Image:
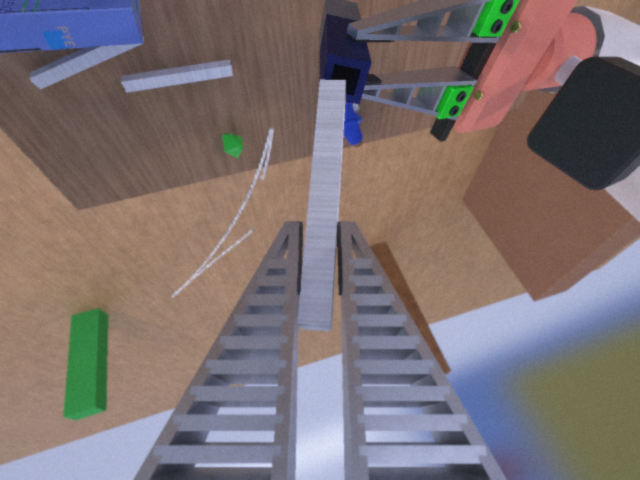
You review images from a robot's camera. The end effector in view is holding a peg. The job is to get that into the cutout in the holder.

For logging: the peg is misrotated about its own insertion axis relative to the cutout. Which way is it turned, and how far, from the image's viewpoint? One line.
counterclockwise 14 degrees
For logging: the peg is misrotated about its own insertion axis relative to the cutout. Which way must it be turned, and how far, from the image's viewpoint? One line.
clockwise 14 degrees
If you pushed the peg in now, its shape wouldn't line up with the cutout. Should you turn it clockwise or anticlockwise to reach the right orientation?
Turn it clockwise.
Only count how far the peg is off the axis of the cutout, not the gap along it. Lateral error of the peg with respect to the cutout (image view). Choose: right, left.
Left
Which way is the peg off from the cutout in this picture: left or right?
left
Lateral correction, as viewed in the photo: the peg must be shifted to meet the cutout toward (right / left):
Right
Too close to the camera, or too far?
Too far.
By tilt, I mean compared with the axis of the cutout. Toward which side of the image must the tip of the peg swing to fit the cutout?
Left
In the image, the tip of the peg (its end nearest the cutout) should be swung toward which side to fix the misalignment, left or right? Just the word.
left
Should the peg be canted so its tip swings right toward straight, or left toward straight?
Left
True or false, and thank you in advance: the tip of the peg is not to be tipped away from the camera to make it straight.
False
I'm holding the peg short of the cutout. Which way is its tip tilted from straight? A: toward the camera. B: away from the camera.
A
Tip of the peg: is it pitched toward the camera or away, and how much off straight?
Toward, 21°
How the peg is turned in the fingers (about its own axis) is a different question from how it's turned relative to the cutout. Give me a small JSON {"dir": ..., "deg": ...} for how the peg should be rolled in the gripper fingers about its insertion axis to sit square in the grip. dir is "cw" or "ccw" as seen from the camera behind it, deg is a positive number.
{"dir": "cw", "deg": 4}
